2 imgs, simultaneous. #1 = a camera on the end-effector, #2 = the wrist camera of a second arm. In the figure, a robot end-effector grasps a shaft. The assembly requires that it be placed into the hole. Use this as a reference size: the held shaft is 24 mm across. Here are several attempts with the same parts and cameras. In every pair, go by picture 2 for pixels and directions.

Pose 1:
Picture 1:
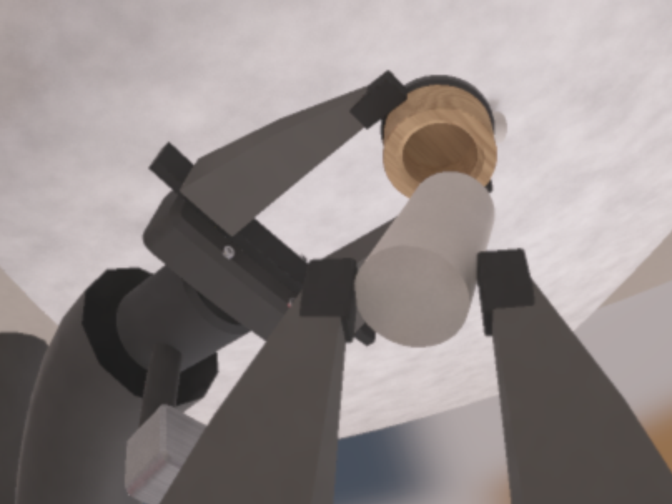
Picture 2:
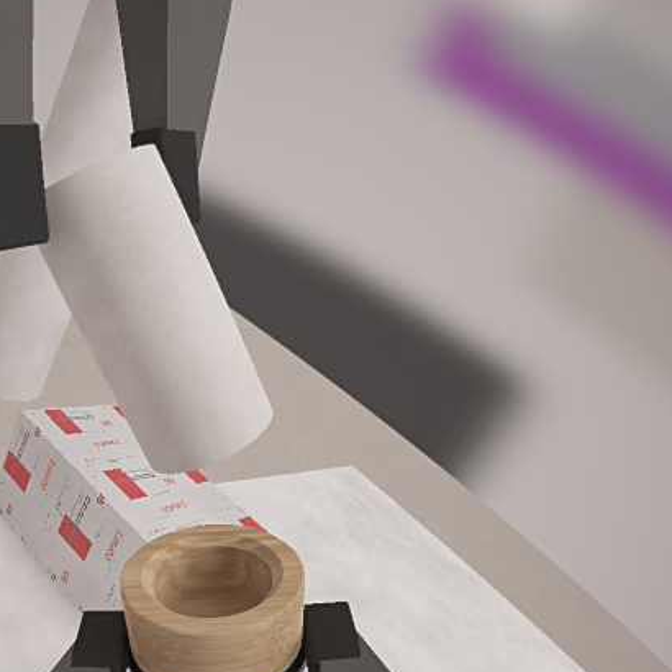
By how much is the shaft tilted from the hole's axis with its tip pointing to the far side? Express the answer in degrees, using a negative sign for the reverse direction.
0

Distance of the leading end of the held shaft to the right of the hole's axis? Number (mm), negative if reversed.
1.3
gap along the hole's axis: 28.6 mm

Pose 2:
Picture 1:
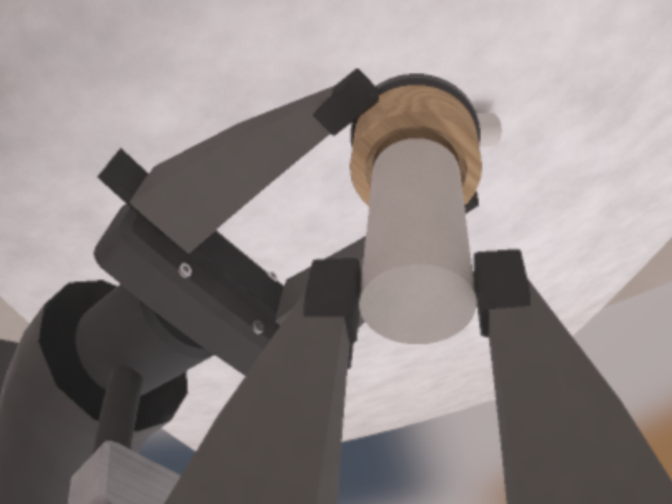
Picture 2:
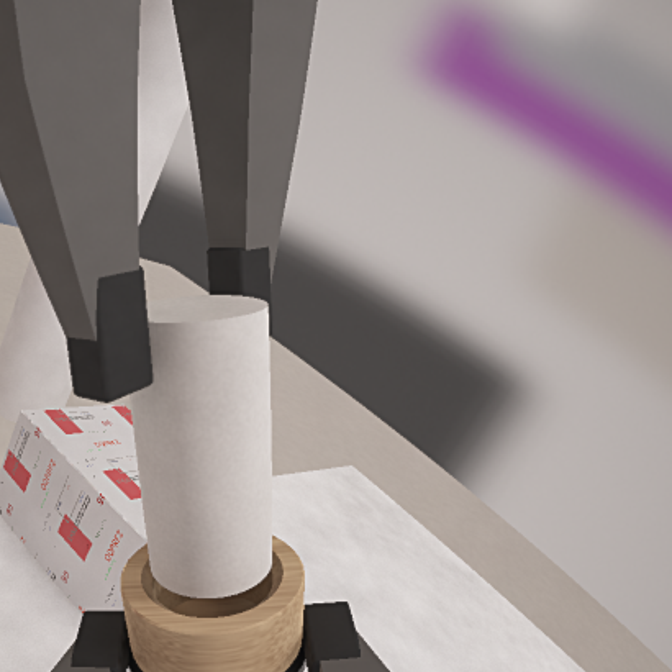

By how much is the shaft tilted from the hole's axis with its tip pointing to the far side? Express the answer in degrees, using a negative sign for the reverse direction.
0

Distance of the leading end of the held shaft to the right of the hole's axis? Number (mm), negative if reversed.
0.0
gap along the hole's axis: 2.8 mm

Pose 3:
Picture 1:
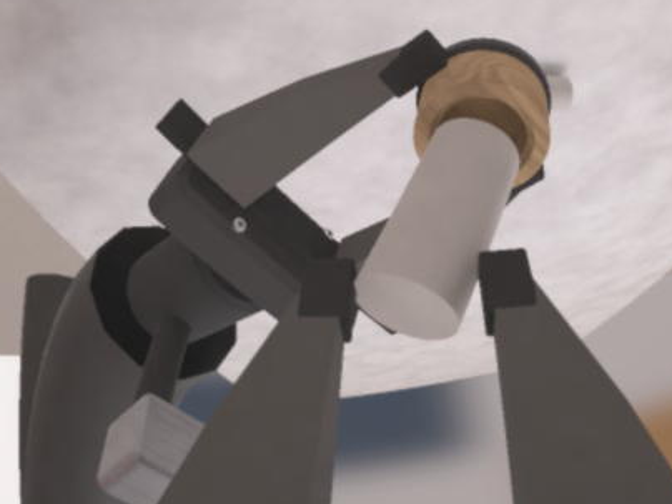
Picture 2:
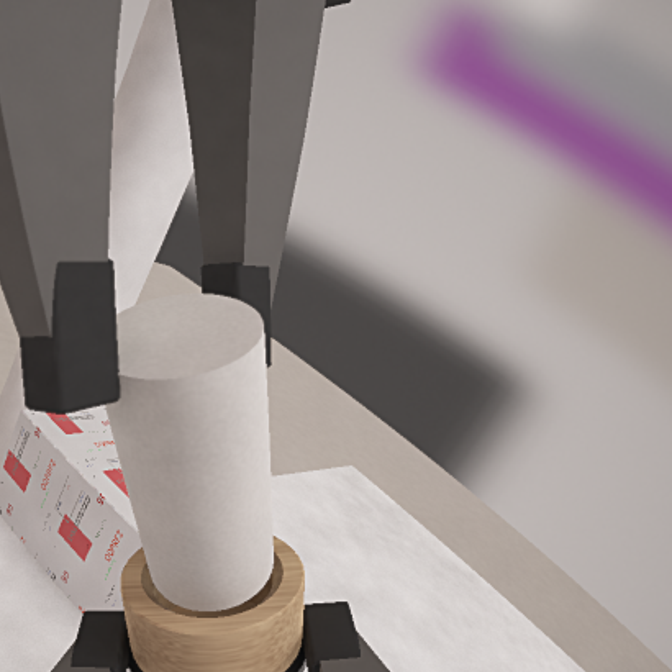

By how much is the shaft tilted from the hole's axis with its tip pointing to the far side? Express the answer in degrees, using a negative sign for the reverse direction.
16

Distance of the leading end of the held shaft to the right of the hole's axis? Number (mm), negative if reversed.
0.0
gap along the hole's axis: 4.3 mm

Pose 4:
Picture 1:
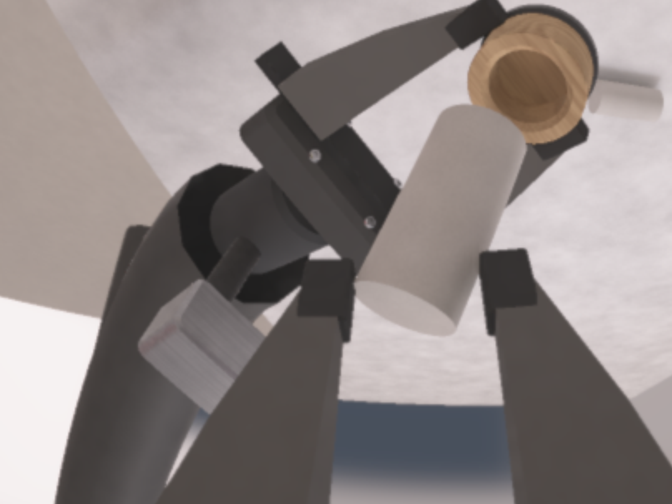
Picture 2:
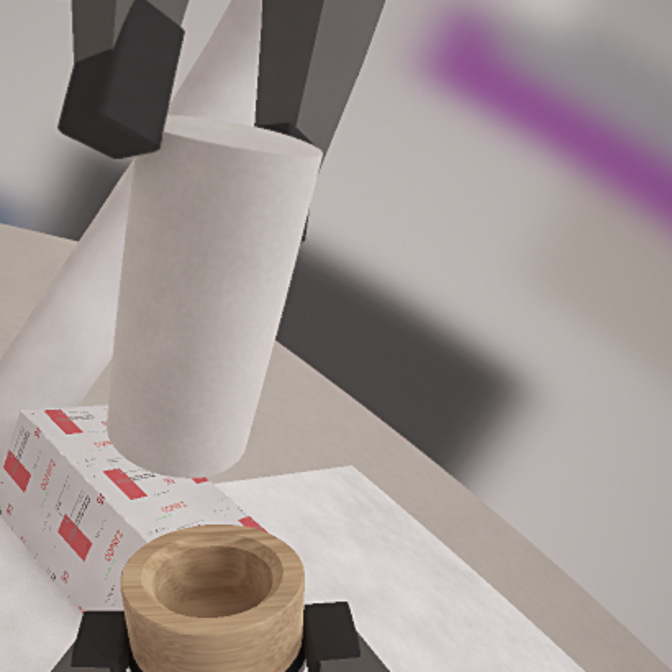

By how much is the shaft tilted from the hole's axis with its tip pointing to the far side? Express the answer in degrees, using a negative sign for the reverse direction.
16

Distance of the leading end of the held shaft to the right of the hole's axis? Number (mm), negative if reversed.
-4.4
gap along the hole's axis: 31.9 mm

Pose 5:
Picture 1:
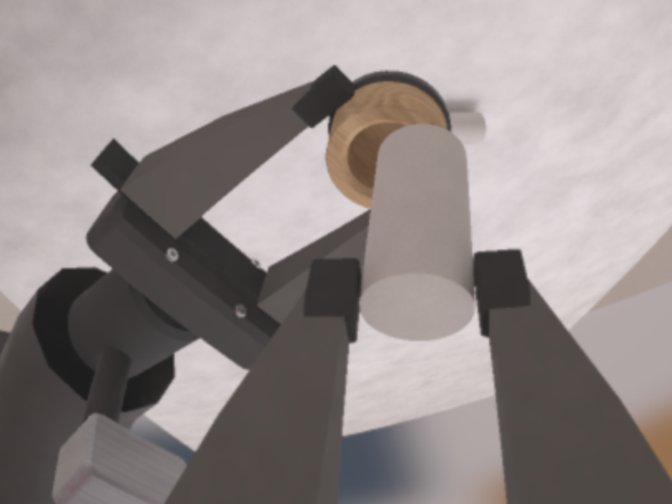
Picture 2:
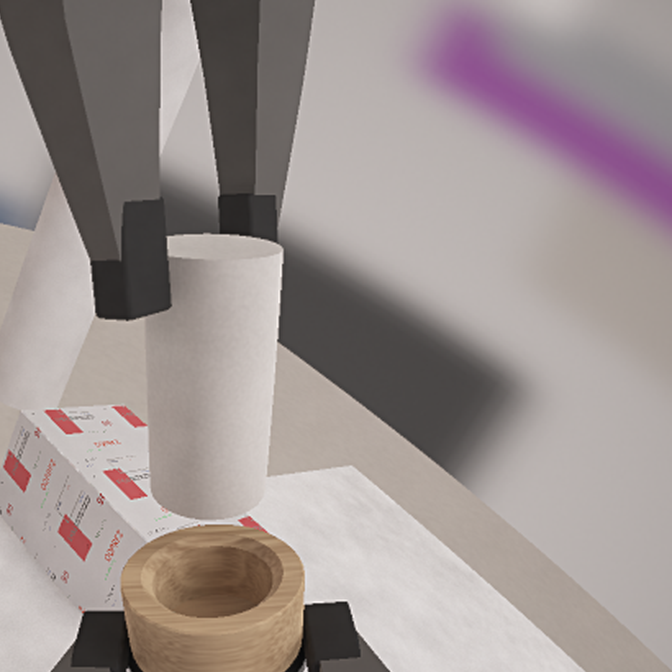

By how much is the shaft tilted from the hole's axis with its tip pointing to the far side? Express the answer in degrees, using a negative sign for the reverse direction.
7
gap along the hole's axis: 12.7 mm
